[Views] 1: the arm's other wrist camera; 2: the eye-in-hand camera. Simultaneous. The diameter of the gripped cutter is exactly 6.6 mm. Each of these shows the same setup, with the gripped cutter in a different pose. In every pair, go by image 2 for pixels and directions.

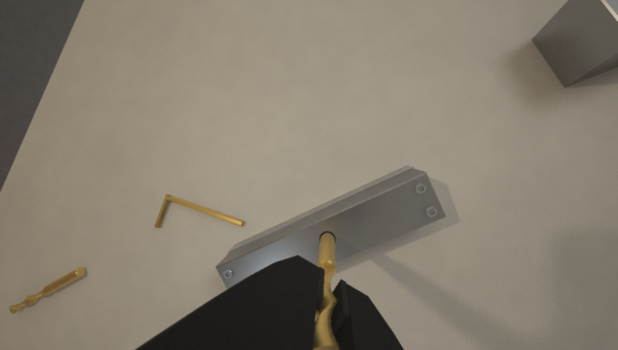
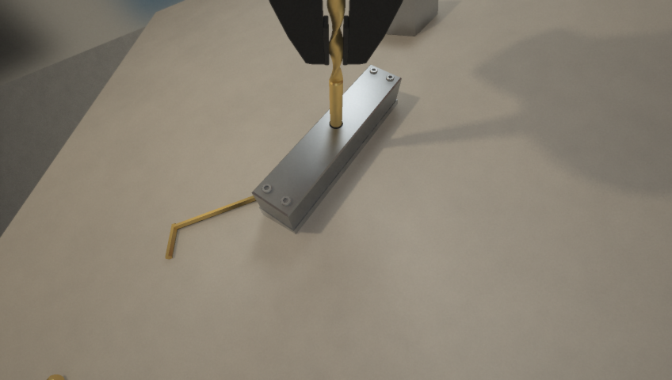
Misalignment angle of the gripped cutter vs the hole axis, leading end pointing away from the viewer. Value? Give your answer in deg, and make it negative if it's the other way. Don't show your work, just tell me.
0
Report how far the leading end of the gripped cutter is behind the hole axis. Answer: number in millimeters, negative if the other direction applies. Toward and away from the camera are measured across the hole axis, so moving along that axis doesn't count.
0.0
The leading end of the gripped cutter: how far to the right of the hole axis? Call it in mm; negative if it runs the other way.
0.0
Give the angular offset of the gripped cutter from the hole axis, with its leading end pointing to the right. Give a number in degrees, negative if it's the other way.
0
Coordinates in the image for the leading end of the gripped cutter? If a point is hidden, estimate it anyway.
[336, 123]
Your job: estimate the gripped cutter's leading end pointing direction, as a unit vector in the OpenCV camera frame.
[0.00, 0.46, 0.89]

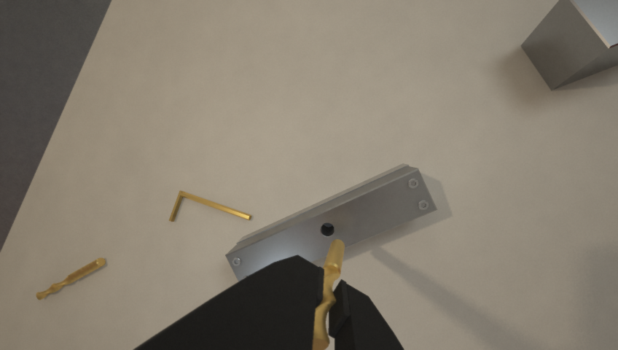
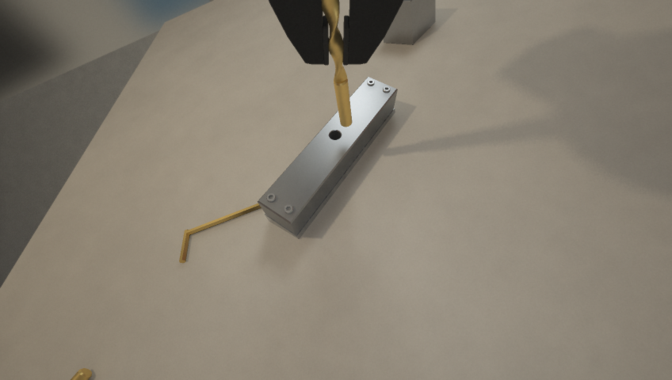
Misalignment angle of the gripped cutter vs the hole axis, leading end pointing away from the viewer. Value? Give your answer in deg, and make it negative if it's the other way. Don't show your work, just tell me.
0
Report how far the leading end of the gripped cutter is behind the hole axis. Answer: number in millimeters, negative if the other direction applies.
-0.9
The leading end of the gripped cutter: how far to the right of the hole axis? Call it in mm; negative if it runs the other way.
6.5
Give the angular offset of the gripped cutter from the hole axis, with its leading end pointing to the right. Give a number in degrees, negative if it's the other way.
6
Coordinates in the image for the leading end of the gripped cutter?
[346, 123]
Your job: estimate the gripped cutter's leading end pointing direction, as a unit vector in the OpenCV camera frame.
[0.13, 0.46, 0.88]

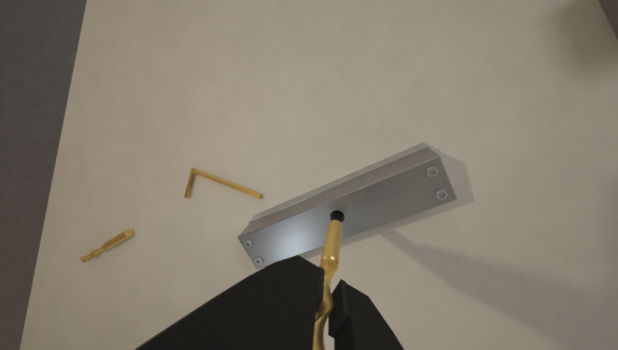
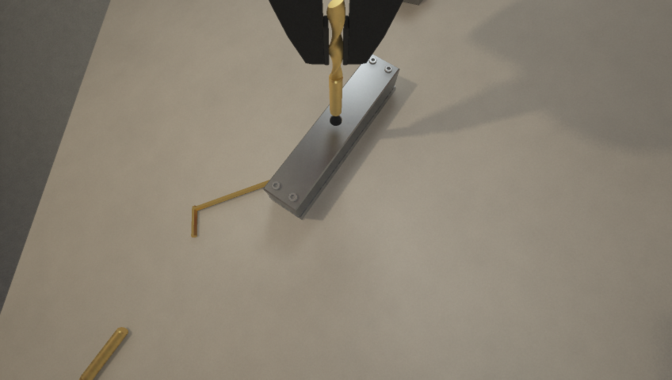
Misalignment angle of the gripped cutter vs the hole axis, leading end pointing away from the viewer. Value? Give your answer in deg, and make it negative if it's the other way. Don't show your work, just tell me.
0
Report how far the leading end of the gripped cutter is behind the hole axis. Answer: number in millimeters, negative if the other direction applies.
0.0
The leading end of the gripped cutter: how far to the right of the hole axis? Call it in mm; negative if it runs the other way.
-0.1
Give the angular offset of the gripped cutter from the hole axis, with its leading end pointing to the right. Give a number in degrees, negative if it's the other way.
0
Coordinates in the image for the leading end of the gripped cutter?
[335, 111]
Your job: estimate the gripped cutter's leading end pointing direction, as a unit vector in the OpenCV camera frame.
[0.00, 0.27, 0.96]

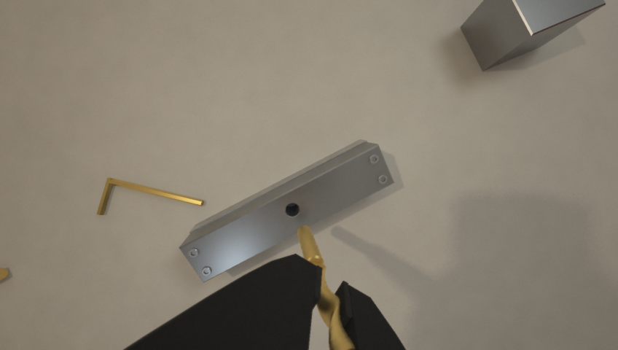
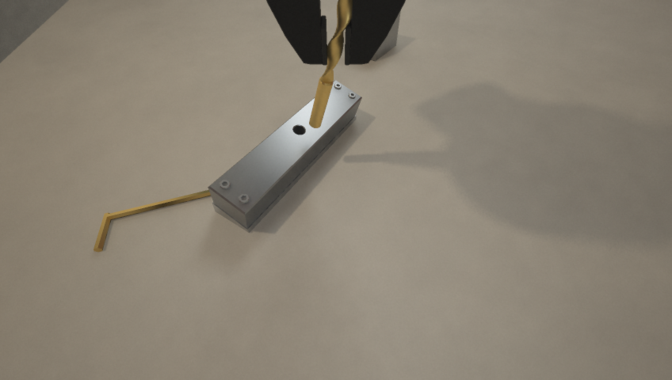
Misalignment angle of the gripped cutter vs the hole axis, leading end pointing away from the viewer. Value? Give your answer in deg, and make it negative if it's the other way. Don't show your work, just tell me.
-1
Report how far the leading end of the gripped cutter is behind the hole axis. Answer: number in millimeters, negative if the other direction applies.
-3.1
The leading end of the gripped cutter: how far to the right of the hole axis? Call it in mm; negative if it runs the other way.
7.9
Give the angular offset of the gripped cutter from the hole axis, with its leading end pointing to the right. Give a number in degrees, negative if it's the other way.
-2
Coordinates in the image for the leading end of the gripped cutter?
[314, 124]
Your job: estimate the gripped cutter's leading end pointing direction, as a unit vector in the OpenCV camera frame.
[-0.25, 0.49, 0.83]
